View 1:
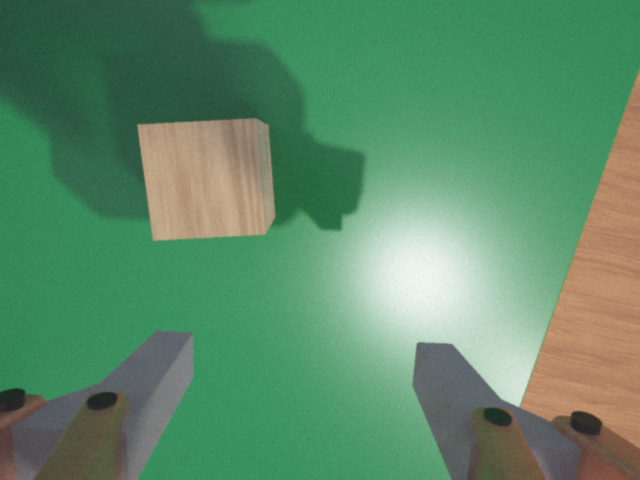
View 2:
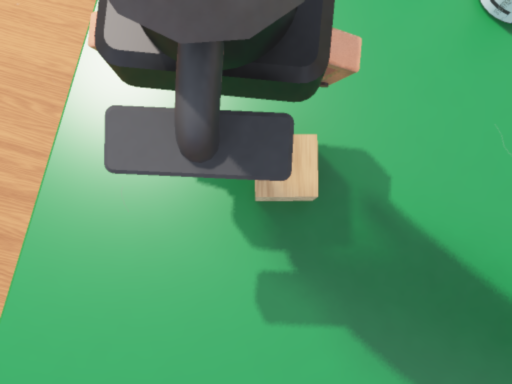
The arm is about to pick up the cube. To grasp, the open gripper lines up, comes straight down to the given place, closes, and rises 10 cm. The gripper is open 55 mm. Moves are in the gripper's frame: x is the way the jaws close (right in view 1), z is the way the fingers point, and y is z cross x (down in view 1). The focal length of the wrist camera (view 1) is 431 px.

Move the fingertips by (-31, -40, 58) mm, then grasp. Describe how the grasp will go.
It's held firmly, and lifts cleanly.
